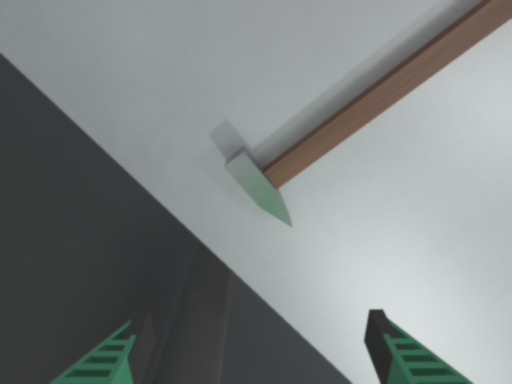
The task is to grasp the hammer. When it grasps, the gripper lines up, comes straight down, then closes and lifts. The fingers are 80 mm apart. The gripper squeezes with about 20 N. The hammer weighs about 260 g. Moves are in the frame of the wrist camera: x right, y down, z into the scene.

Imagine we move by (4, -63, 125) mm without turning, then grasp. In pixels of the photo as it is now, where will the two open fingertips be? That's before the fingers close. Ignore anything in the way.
(211, 176) and (313, 175)

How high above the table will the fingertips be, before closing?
32 mm

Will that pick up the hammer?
No.
